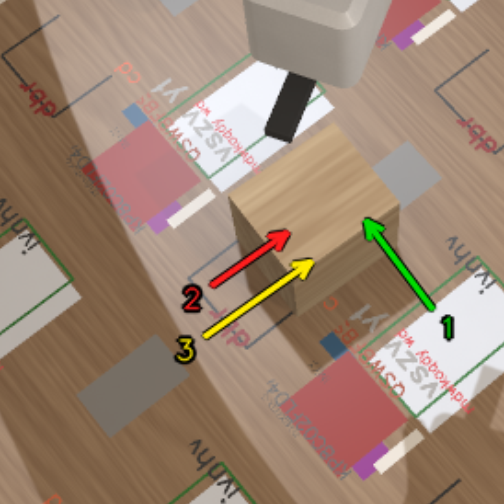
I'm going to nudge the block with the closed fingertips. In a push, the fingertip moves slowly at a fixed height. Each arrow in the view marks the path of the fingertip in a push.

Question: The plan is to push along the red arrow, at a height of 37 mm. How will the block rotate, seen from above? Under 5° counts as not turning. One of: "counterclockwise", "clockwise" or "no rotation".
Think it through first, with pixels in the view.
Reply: The push goes from (212, 284) to (286, 233).
In the view, it goes mostly right.
The center of mass is at (315, 221). Projected to the push's height, it's at (314, 214).
The push's line passes through the center of mass.
Pushing right, through the center of mass, slides it with almost no turn.
Answer: no rotation
